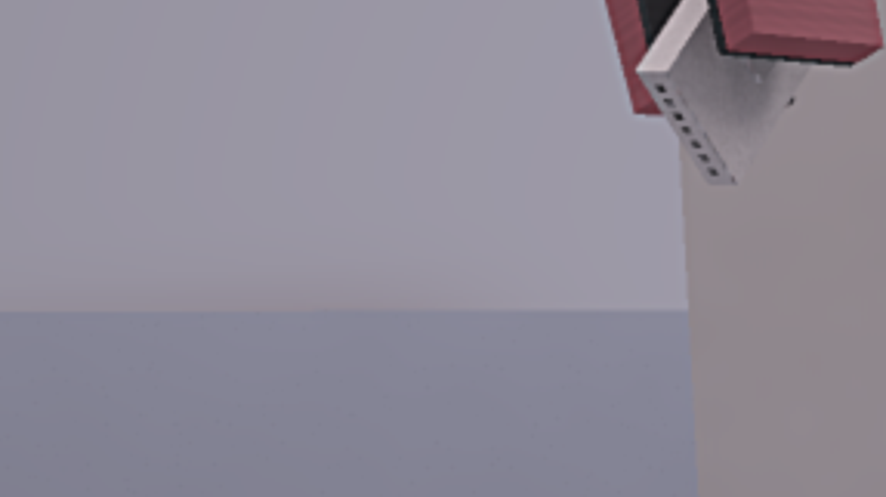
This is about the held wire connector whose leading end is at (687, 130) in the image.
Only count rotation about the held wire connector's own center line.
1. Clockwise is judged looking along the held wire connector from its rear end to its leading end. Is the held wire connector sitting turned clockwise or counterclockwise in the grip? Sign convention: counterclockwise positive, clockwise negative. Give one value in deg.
26
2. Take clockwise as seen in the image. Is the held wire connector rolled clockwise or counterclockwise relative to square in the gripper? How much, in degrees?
clockwise, 26°
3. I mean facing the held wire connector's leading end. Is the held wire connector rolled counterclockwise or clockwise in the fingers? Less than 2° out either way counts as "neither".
clockwise
